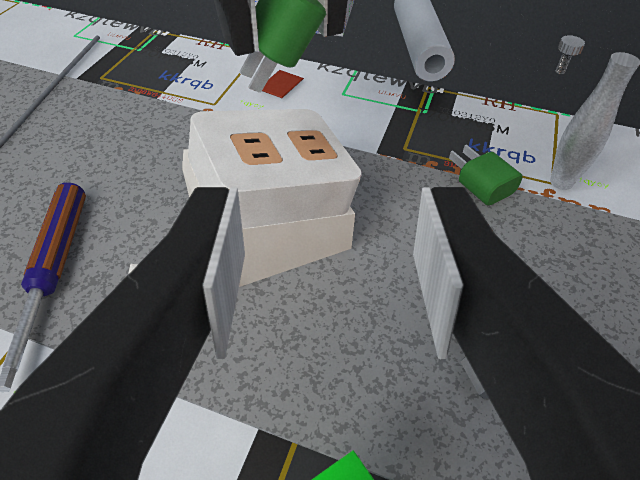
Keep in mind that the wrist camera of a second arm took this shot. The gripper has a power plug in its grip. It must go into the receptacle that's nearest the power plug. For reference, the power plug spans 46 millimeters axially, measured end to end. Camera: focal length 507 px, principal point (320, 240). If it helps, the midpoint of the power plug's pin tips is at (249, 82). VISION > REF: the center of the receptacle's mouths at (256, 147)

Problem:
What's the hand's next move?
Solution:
Swing the power plug's rear end 19° left and 8° toward the camera, pivoting on its tip. Move the power plug 8.5 mm right and 3.6 mm away from the camera. Then push it straight in.
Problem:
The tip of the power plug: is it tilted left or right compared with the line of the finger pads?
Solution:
Left
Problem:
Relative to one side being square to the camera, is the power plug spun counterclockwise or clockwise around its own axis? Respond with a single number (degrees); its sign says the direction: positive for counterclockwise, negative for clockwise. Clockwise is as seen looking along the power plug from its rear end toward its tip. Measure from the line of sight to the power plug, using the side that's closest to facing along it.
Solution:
32
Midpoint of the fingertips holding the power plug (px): (283, 34)
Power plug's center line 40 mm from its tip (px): (294, 3)
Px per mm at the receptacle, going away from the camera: 1.1
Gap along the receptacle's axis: 36.8 mm
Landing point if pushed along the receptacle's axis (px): (239, 148)
